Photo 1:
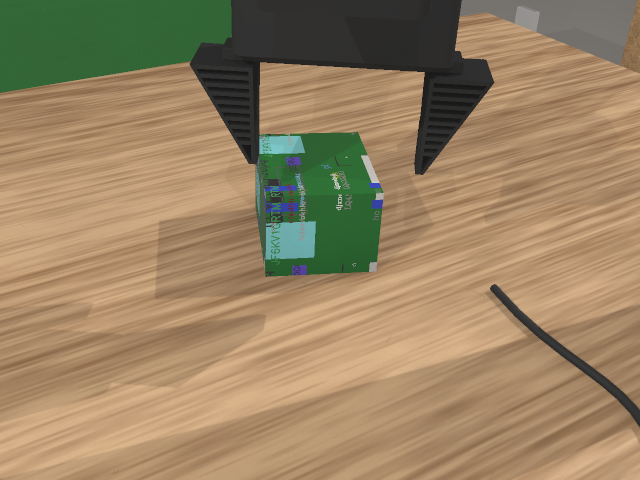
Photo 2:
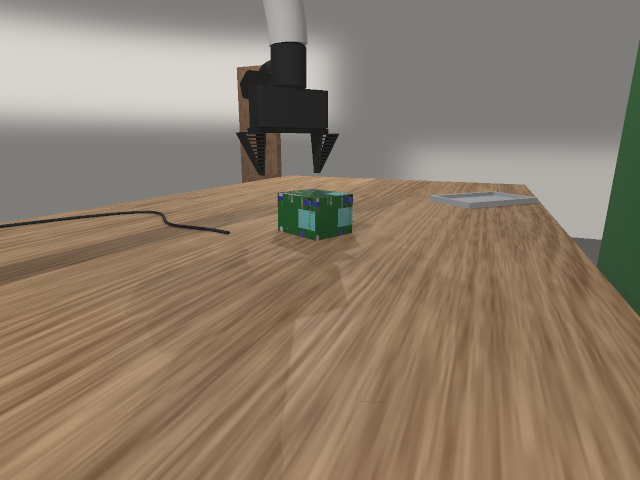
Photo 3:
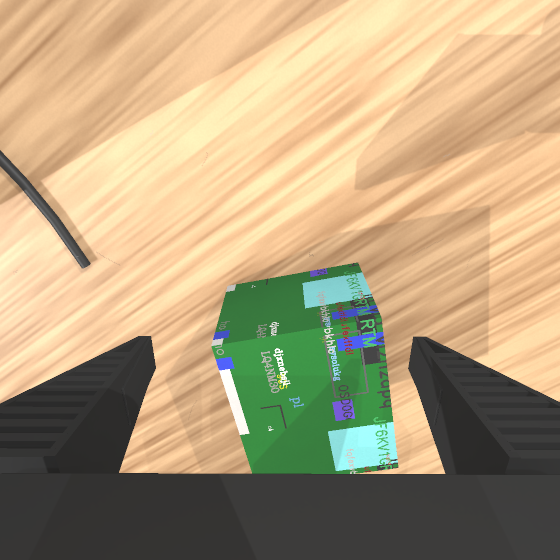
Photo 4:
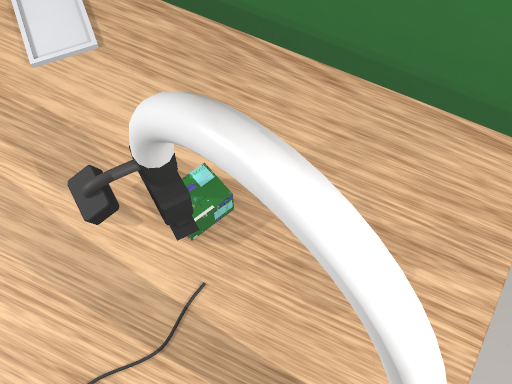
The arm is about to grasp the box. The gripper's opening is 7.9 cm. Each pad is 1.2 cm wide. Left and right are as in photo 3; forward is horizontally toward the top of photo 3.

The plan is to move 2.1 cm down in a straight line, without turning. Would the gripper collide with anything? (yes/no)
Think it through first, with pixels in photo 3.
Path of the gripper's tip: (281, 352) to (281, 317)
Height above the table: 7.3 cm to 5.1 cm
Nothing is in the way.
Answer: no
